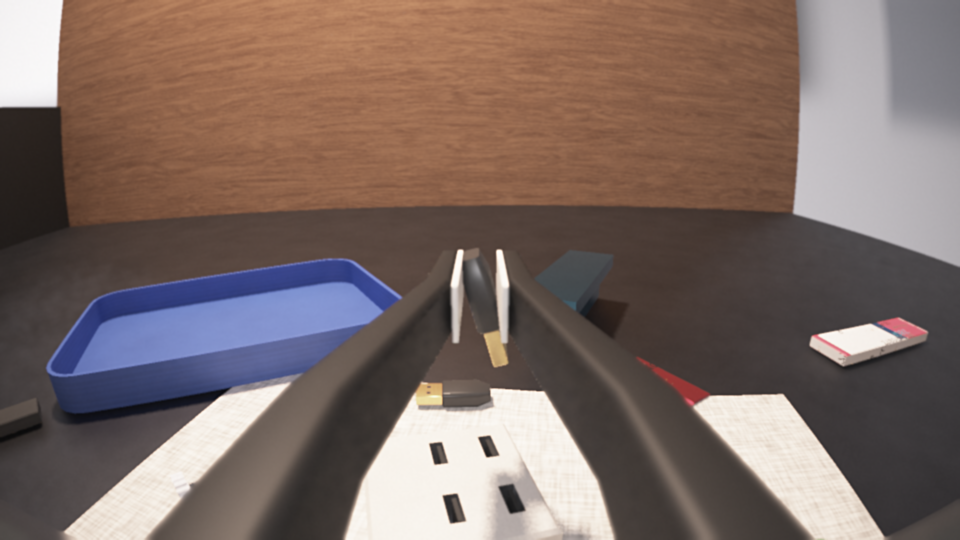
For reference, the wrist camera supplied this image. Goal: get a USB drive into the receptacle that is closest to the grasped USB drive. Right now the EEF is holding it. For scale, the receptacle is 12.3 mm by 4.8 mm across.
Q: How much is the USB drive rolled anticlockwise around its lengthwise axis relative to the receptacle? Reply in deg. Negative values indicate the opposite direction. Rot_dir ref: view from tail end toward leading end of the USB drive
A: -14
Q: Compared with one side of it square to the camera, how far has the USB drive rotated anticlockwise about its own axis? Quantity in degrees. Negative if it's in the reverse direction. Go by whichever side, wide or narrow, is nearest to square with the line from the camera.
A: -5
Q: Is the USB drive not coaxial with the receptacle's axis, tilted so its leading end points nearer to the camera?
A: No
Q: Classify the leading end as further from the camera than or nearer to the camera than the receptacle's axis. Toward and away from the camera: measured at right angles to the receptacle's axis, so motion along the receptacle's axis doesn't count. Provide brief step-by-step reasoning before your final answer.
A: Leading end at (500, 355), receptacle at (488, 446)
Gap along the axis ≈ 31.5 mm
Pushed straight in, it lands at (498, 437)
Its miss has a component of 8.3 px further from the camera
Scale that way ≈ 1.76 px/mm
Offset = 8.3 / 1.76 = 4.7 mm
Answer: Further
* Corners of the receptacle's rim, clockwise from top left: (476, 436), (490, 434), (500, 456), (485, 458)
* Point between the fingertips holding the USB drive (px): (479, 273)
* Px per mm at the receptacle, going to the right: 3.0
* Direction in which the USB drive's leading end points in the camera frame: [0.26, 0.91, 0.31]
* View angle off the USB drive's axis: 61°
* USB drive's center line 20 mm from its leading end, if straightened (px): (501, 294)
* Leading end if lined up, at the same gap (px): (489, 362)
